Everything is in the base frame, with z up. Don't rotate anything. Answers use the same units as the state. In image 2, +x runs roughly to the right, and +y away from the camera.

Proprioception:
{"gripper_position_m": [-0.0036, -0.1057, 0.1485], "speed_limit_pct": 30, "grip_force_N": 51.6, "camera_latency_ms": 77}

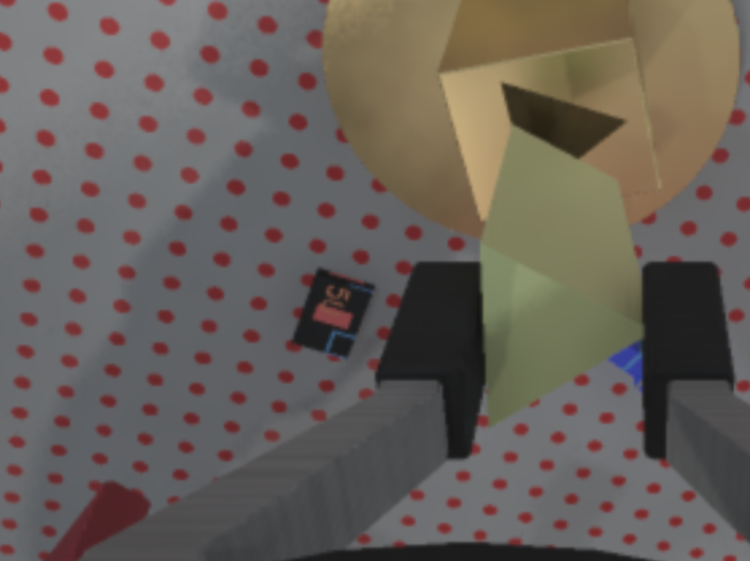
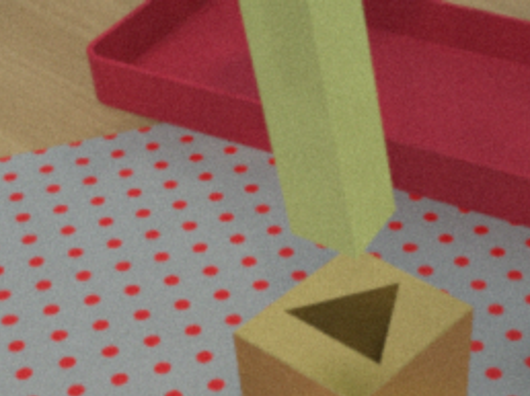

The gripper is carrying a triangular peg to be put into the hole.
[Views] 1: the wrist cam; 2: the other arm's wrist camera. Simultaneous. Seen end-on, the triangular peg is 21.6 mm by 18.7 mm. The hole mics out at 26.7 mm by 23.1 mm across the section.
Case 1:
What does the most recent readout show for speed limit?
30%
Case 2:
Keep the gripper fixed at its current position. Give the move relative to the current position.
[0.0000, 0.0000, 0.0000]
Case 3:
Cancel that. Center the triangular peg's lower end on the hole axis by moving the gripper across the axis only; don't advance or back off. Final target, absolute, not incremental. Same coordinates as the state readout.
[-0.0028, -0.1064, 0.1485]
